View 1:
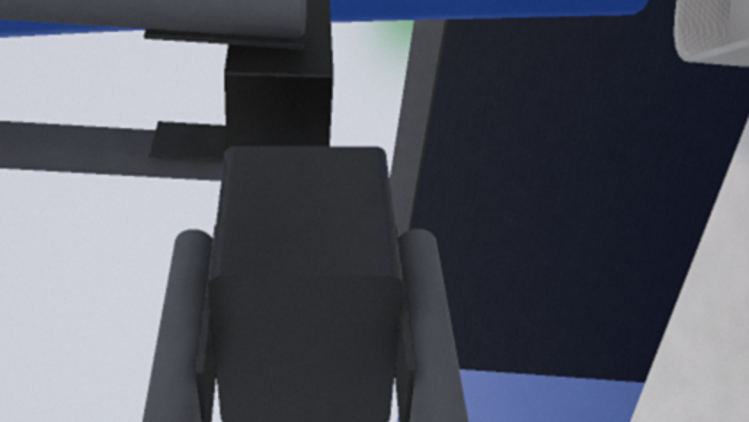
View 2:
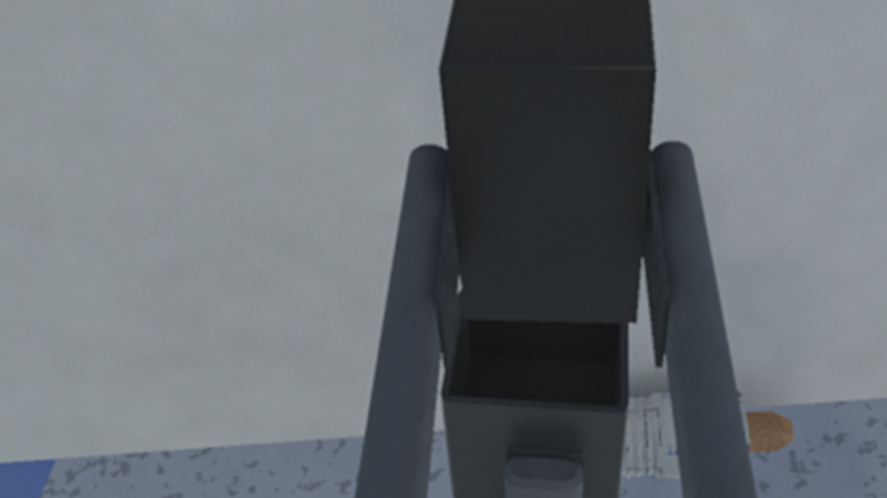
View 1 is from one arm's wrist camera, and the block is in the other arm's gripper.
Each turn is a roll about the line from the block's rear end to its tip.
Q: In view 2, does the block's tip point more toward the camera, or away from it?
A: Away
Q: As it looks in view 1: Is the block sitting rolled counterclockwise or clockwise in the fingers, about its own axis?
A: Counterclockwise
